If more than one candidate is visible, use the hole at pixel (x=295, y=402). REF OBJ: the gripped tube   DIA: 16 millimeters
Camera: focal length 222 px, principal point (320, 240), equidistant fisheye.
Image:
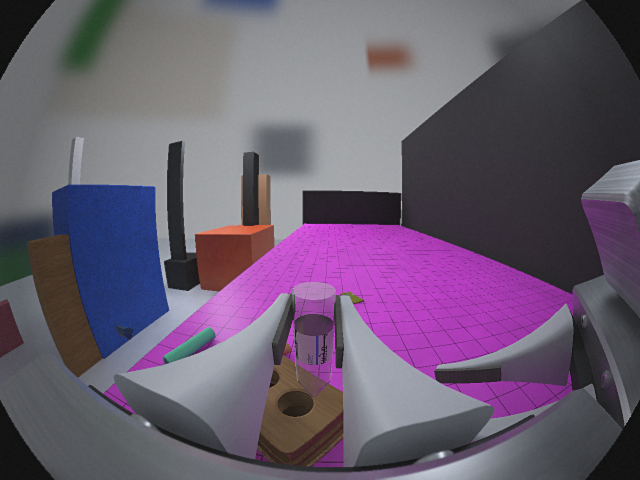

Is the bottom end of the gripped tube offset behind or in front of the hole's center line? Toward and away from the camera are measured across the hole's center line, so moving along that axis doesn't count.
In front
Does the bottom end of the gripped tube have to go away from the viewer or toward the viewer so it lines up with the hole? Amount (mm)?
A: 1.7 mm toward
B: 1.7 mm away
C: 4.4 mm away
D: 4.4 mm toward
C
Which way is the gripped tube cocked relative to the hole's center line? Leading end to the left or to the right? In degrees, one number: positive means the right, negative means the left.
0
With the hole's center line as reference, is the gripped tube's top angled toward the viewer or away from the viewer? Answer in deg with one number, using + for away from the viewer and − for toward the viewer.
-2
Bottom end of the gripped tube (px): (313, 394)
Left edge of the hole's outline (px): (277, 402)
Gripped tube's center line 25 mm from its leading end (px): (313, 360)
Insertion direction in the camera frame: [0.00, 0.99, 0.16]
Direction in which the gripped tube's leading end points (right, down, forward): [-0.01, 0.98, 0.20]
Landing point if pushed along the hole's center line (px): (314, 407)
